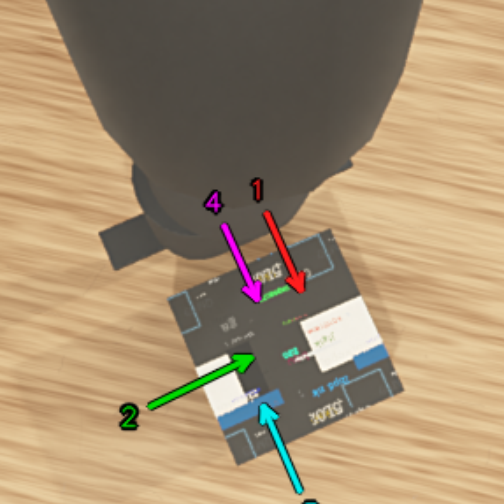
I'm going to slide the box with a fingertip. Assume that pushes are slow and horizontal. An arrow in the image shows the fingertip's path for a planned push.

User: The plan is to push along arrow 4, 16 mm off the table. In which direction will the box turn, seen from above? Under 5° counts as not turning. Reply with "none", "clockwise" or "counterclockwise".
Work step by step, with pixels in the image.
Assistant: The push goes from (224, 225) to (257, 298).
In the image, it goes mostly down.
The center of mass is at (279, 344).
The push's line passes through the center of mass.
Pushing down, through the center of mass, slides it with almost no turn.
Answer: none
